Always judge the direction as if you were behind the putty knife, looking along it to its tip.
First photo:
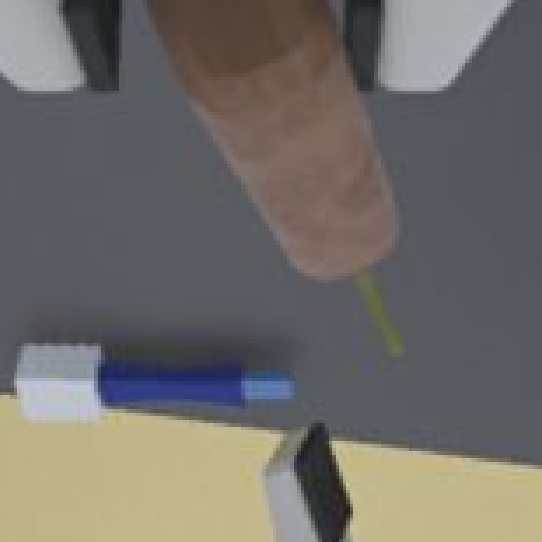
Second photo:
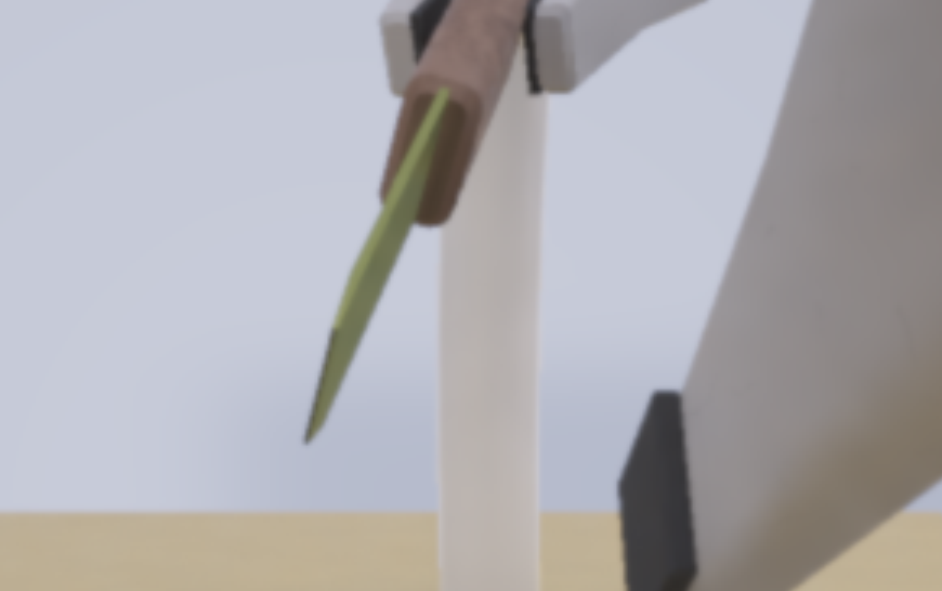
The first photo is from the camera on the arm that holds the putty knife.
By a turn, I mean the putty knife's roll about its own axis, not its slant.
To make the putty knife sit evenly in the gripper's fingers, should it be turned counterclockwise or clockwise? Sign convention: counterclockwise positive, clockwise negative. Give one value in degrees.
-23
